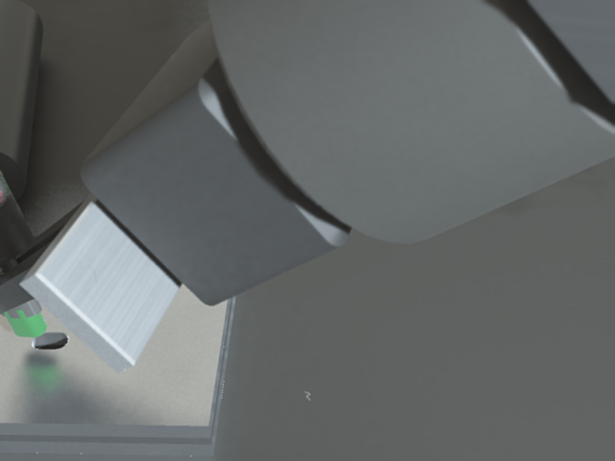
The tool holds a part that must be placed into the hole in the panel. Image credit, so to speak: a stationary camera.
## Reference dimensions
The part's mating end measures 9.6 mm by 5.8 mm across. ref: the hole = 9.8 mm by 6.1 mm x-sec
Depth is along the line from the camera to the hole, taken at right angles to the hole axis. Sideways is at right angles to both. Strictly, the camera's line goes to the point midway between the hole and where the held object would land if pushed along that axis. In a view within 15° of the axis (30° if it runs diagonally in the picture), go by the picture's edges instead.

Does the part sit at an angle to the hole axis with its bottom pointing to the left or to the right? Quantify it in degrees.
Right, 8°

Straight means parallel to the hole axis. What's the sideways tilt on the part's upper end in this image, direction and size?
Left, 8°

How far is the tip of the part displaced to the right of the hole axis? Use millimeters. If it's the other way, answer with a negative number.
-3.8

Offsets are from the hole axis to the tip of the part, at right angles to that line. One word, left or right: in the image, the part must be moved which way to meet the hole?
right

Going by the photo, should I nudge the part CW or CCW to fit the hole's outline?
Nudge it 11° CCW.

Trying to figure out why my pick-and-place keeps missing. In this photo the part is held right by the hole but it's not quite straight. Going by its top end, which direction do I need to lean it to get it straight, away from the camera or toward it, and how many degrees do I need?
Toward the camera, 4°

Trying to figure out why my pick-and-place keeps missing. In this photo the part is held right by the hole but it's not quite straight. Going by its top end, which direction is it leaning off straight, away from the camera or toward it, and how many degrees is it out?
Away from the camera, 4°

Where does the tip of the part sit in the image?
[31, 329]

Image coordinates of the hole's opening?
[50, 340]

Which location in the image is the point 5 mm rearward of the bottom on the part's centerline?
[24, 316]

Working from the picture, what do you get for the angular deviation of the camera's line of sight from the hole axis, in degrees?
46°

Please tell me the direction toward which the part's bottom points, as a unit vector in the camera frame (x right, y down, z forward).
[0.19, 0.75, 0.63]

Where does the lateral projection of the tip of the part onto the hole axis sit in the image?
[45, 325]

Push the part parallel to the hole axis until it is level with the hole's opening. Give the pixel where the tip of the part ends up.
[36, 344]
